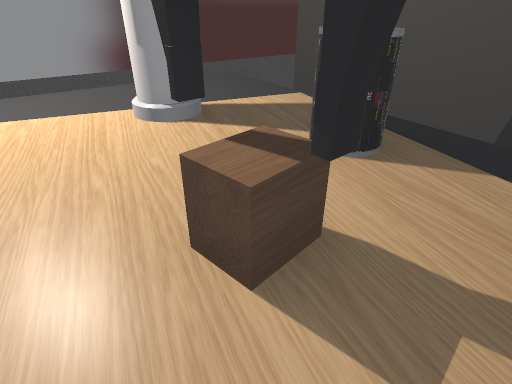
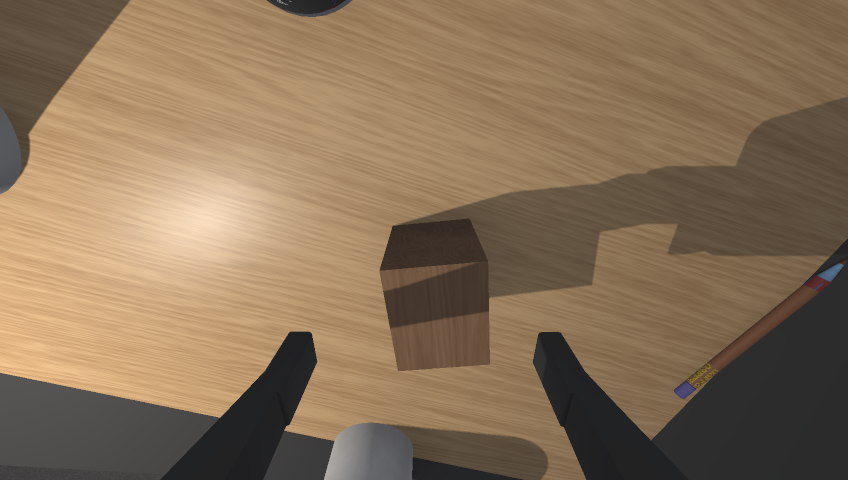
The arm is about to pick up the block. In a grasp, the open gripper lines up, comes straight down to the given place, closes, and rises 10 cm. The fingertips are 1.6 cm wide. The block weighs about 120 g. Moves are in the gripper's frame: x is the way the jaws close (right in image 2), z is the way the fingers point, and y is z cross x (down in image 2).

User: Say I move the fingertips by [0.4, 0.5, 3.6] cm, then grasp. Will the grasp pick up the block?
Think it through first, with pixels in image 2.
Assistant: Open fingertips: [344, 309] and [519, 310]
Their height above the table: 4.1 cm
Way in: clear.
The fingers overlap it by 2.0 cm from their tips.
Width at the pads: 5.2 cm
Once gripped, the pads press on it head-on.
Weight: about 120 g
Center of mass: [436, 288], 0.8 cm horizontally from the middle of where it's gripped
The pads can hold that.
Answer: Yes
